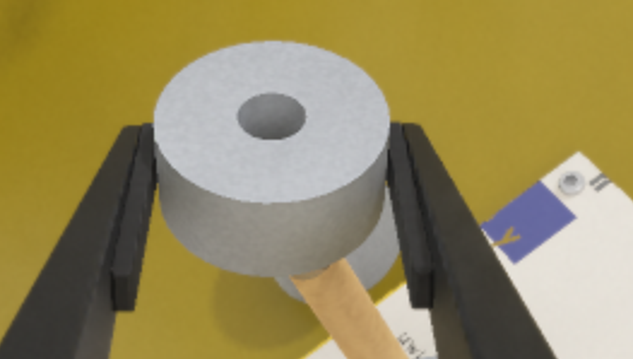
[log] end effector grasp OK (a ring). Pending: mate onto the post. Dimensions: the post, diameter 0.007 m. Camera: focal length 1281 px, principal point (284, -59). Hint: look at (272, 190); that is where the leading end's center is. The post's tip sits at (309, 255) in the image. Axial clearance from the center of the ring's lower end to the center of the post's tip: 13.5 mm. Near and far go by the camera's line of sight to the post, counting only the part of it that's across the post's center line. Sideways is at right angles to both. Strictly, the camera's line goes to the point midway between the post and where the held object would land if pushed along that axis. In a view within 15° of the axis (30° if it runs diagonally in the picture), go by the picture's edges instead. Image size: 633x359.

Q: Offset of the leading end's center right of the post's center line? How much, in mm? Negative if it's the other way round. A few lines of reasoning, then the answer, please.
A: Leading end at (272, 190), post at (309, 255)
Gap along the axis ≈ 13.5 mm
Pushed straight on, it lands at (314, 254)
Its miss has a component of 5.2 px right
Scale that way ≈ 8.18 px/mm
Offset = 5.2 / 8.18 = 0.6 mm
=> +0.6
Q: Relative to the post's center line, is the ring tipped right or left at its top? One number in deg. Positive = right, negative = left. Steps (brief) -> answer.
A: Leading end at (272, 190)
10 mm back along its center line: (271, 126)
If it were straight, that would be at (237, 138)
The difference has a component of 34.7 px right
At about 8.97 px/mm, that's 34.7 / 8.97 = 3.9 mm
Its top leans asin(3.9 / 10) = 23° that way, so its leading end points left
=> +23
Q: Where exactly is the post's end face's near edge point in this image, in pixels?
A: (321, 273)
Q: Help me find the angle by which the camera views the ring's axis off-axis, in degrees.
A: 44
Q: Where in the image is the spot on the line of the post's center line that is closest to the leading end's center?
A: (266, 191)
